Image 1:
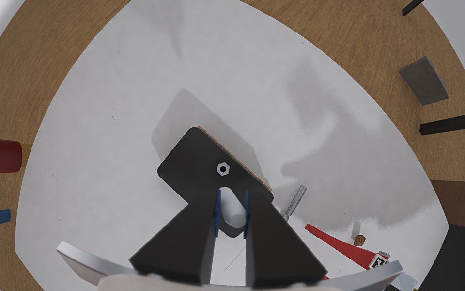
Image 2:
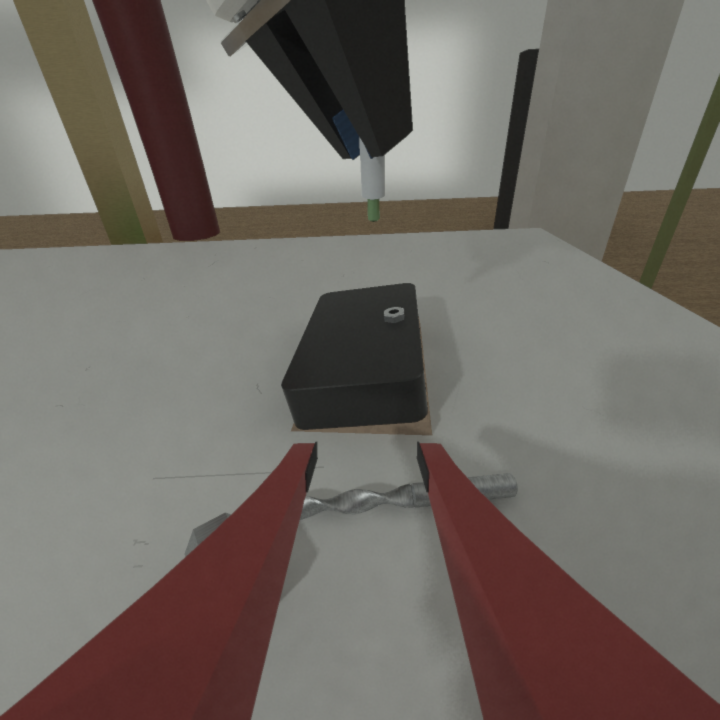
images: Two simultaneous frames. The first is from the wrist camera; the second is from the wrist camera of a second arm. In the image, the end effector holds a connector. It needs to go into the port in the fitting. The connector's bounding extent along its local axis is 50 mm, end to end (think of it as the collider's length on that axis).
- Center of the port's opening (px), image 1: (223, 169)
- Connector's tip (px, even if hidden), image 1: (222, 190)
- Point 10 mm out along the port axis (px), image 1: (222, 170)
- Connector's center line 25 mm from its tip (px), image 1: (228, 202)
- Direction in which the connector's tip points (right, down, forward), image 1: [-0.18, -0.05, 0.98]
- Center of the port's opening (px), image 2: (393, 311)
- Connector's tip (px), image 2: (373, 220)
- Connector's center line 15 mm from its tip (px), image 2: (373, 185)
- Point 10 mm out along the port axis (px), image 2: (391, 294)
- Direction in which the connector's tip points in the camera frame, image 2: [0.03, 0.75, 0.66]
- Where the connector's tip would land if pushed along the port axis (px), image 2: (387, 318)
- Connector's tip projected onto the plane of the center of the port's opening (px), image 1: (226, 176)
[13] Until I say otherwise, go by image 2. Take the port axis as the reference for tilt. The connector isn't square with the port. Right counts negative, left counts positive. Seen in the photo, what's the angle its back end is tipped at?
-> -7°
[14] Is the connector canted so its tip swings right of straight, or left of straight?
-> Left
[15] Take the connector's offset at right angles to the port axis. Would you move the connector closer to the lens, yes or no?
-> No
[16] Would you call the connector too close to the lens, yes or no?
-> Yes
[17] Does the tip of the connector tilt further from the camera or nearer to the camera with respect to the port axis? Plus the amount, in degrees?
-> Further, 10°
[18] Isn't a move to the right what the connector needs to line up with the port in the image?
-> Yes
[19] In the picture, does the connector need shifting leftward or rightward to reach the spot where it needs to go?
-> It needs shifting rightward.
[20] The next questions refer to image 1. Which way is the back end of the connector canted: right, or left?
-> It's canted right.
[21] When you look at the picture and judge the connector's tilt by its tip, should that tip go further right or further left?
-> The tip should go further right.
